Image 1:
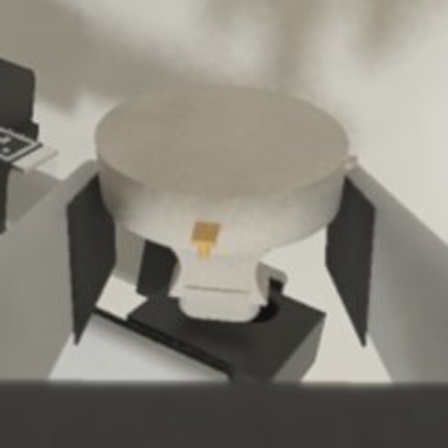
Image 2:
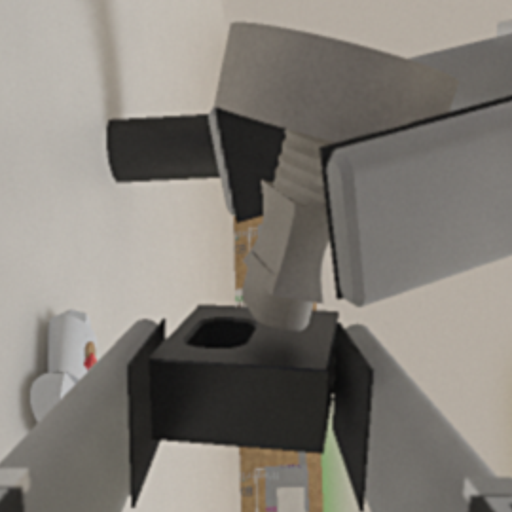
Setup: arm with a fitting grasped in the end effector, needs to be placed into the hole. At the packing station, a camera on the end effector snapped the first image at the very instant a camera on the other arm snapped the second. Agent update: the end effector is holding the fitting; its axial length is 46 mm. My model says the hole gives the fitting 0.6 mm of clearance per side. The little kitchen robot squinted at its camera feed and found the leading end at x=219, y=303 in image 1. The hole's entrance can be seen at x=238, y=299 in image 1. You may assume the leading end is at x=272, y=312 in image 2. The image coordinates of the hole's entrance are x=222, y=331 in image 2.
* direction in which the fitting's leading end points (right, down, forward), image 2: [-0.24, 0.90, 0.37]
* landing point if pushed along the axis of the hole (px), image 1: x=217, y=318
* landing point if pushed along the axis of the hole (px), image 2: x=272, y=334
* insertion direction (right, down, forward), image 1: [-0.12, 0.88, 0.46]
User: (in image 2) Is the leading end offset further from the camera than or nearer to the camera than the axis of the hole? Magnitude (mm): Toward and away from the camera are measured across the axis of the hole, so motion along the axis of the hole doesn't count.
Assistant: 1.9 mm nearer
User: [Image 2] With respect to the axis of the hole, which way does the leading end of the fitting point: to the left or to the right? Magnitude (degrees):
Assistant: 13 degrees left
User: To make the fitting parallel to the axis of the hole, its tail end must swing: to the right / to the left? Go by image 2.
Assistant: left
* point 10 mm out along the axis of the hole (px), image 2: x=221, y=282
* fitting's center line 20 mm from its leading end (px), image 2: x=299, y=210
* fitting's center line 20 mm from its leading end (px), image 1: x=220, y=239
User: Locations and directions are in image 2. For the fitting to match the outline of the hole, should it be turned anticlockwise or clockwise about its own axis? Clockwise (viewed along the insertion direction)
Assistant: clockwise
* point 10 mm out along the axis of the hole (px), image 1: x=244, y=265
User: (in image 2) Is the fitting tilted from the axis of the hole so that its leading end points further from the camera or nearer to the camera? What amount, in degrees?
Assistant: 2 degrees further
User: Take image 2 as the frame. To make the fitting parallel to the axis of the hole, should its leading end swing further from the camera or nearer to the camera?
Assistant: nearer
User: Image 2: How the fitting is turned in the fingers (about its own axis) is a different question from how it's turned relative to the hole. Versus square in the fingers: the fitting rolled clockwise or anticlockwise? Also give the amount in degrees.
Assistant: 7 degrees clockwise
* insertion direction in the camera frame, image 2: [-0.01, 0.93, 0.36]
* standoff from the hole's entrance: 4.5 mm
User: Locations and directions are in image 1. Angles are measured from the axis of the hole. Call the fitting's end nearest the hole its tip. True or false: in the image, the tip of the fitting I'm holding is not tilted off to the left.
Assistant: True
